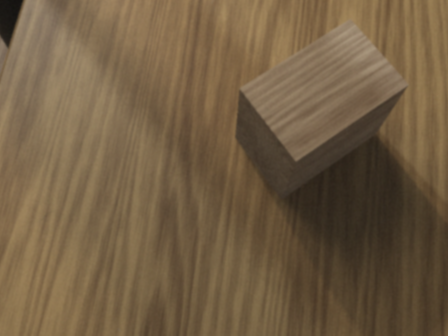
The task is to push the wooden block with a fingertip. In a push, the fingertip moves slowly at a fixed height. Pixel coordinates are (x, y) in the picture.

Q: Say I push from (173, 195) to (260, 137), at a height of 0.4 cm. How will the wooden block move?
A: It slides, and turns clockwise by about 20° (seen from above).
